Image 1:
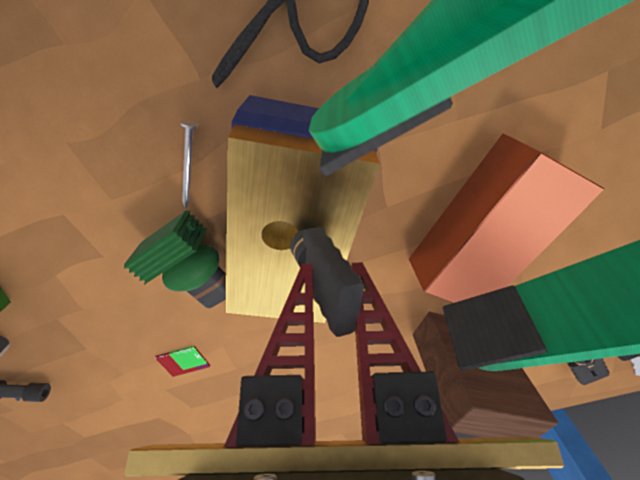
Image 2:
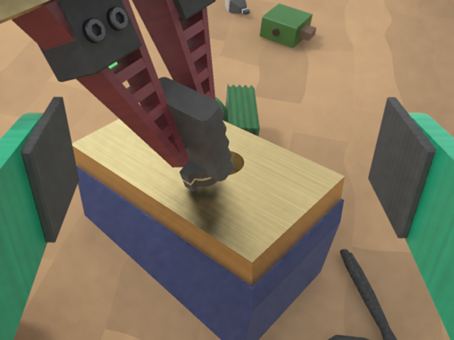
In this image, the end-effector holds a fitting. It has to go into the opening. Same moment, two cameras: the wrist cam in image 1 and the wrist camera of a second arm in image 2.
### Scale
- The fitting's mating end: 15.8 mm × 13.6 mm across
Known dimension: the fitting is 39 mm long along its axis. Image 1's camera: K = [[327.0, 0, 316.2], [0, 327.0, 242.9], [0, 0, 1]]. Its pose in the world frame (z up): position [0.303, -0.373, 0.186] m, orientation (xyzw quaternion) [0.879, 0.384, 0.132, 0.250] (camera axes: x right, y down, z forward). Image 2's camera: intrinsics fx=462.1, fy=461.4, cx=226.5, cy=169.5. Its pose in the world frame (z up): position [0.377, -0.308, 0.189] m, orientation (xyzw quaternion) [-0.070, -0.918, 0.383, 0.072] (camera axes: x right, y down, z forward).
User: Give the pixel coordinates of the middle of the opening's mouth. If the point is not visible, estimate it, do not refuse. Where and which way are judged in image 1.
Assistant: [280, 236]
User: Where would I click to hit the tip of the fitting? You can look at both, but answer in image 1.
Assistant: [306, 243]
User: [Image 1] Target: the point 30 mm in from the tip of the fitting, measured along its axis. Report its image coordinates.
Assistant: [336, 292]
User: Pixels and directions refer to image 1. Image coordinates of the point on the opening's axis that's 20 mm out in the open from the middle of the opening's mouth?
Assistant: [276, 272]
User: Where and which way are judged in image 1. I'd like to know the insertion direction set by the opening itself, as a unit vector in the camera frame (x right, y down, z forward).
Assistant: [-0.01, -0.66, 0.75]
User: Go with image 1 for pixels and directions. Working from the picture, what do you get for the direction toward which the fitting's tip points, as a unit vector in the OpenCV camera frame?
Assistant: [-0.35, -0.53, 0.77]
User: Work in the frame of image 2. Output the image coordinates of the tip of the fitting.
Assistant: [205, 170]
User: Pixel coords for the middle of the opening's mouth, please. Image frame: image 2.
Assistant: [223, 162]
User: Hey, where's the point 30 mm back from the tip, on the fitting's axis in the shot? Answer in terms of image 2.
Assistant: [188, 118]
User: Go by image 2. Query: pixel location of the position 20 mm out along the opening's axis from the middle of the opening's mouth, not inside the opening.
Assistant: [221, 115]
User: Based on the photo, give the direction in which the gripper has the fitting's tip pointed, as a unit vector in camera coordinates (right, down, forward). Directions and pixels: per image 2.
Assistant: [0.12, 0.51, 0.85]
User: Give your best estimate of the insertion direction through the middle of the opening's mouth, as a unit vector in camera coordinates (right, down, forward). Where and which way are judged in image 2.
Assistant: [0.03, 0.78, 0.62]
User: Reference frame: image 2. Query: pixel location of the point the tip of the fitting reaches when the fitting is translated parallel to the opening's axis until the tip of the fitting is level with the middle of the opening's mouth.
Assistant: [205, 177]
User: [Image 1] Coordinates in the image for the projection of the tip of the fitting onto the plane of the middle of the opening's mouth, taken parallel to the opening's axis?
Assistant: [306, 237]
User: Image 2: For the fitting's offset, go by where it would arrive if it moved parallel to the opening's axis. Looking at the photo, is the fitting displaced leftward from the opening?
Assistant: Yes
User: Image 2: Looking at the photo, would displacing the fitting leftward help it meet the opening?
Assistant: No
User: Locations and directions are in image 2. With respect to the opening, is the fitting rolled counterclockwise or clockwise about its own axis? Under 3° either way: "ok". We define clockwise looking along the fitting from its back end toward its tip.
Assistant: Counterclockwise
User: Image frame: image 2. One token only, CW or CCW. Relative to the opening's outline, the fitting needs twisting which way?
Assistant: CW
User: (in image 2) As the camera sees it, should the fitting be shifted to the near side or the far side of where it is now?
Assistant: the far side
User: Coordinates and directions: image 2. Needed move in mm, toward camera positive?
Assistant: -7.9 mm
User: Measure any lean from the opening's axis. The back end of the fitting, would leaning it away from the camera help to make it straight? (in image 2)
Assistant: Yes
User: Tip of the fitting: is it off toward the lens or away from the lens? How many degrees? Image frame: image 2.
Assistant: Away from the lens, 20°
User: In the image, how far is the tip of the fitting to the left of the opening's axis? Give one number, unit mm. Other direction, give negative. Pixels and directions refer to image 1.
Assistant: -10.3
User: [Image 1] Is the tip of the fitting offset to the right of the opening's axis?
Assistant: Yes
